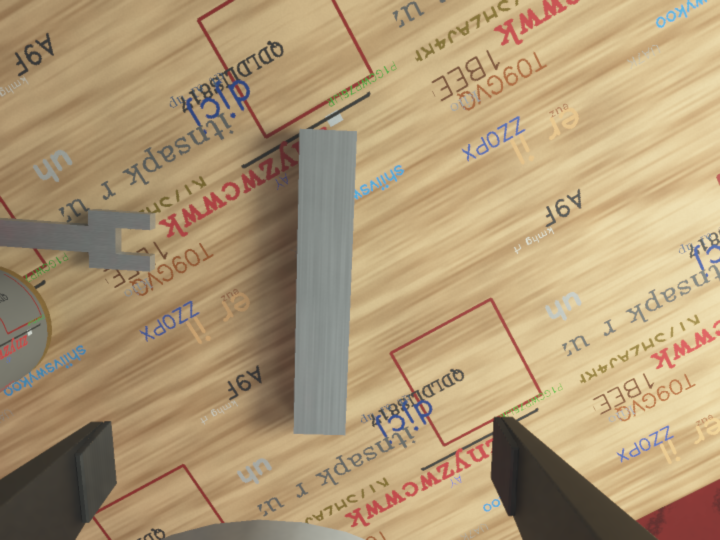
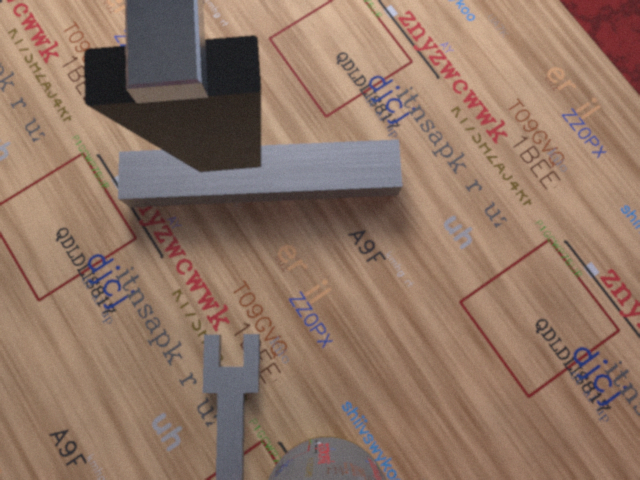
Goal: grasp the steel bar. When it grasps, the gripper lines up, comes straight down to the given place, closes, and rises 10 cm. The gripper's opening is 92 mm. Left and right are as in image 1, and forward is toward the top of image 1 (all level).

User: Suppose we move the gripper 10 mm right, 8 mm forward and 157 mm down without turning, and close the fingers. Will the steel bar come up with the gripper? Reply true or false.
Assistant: true

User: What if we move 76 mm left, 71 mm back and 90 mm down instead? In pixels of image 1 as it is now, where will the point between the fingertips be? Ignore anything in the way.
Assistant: (141, 500)

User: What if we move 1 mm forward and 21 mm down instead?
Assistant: (310, 407)

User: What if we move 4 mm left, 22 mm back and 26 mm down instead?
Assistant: (297, 474)

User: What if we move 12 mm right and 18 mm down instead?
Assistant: (351, 416)

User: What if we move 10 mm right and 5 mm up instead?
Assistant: (344, 459)

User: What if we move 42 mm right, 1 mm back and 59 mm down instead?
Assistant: (437, 364)
